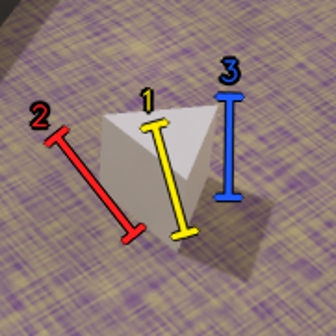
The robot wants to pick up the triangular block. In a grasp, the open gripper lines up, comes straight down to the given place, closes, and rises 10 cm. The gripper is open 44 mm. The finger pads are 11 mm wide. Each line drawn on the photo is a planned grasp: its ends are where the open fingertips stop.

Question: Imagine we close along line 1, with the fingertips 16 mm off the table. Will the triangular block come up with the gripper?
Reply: Yes.
